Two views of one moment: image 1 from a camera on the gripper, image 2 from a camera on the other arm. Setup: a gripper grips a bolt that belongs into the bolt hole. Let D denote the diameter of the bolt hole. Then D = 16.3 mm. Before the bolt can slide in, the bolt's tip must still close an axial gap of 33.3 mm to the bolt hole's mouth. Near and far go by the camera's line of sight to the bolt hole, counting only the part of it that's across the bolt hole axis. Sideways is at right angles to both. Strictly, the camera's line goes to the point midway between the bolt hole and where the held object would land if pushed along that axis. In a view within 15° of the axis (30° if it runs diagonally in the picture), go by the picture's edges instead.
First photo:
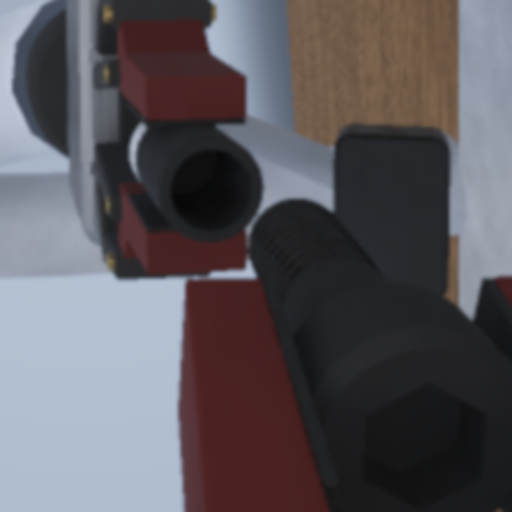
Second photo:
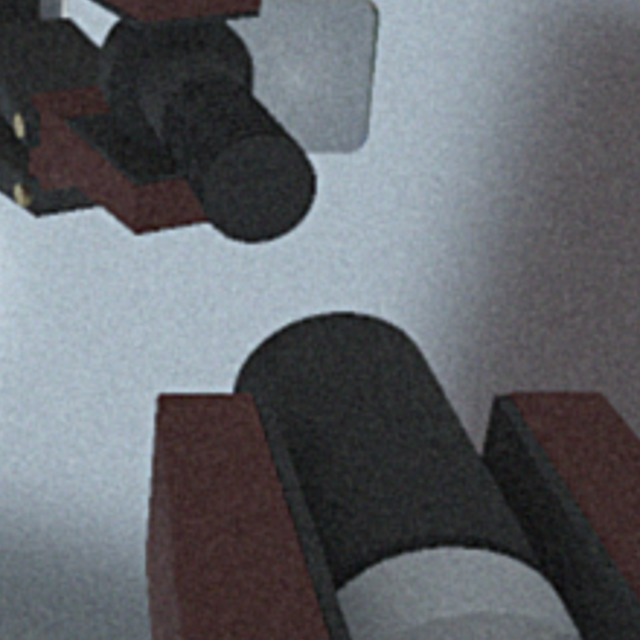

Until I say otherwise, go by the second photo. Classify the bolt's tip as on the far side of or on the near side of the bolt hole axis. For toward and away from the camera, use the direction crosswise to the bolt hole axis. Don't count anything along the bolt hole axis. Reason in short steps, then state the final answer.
The second photo: leading end at x=261, y=193, bolt hole at x=329, y=391
The first photo: leading end at x=294, y=242, bolt hole at x=211, y=190
Let g be the gap along the axis, d the offset away from the second photo's camera, and s the offset to the right in the second photo
s ≈ 1.8 mm
In the second photo it looks 26.1 mm out along the axis: 0.65 g - 0.76 d + 0.01 s = 26.1
In the first photo it looks 15.0 mm out along the axis: 0.32 g - 0.88 d - 0.36 s = 15.0
Solving: g = 33.6 mm, d = -5.6 mm
=> Near side
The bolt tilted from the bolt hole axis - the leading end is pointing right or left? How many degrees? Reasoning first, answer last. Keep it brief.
Leading end at x=261, y=193
50 mm back along its center line: x=172, y=71
If it were straight, that would be at x=199, y=50
The difference has a component of 33.0 px left
At about 5.93 px/mm, that's 33.0 / 5.93 = 5.6 mm
Its tail end leans asin(5.6 / 50) = 6° that way, so its leading end points right
=> Right, 6°
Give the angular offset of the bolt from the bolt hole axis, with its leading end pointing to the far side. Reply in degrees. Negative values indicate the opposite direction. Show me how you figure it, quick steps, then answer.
Leading end at x=261, y=193
50 mm back along its center line: x=172, y=71
If it were straight, that would be at x=199, y=50
The difference has a component of 7.7 px to the far side
At about 5.35 px/mm, that's 7.7 / 5.35 = 1.4 mm
Its tail end leans asin(1.4 / 50) = 2° that way, so its leading end points to the near side
=> -2
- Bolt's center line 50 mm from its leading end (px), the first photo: x=405, y=416
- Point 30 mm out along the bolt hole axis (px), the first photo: x=252, y=233
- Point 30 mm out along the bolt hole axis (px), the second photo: x=268, y=245
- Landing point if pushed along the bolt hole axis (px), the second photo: x=328, y=345
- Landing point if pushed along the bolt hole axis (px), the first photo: x=241, y=193
